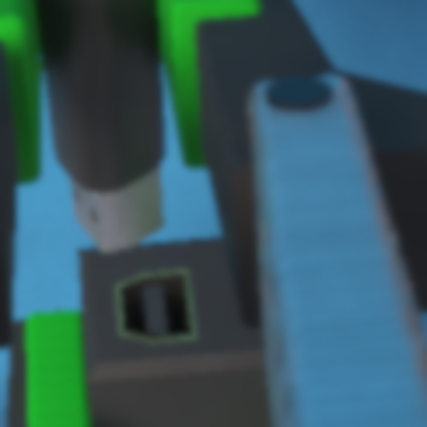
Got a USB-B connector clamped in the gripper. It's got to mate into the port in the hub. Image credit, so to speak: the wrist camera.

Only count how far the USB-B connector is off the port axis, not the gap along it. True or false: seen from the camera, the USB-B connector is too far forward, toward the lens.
False

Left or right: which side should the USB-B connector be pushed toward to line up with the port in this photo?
right

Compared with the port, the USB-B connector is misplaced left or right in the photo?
Left

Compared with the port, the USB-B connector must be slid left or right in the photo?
Right

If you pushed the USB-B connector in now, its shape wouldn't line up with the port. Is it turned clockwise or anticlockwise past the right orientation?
It's turned anticlockwise past it.

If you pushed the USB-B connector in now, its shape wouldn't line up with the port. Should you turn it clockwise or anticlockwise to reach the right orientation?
Turn it clockwise.
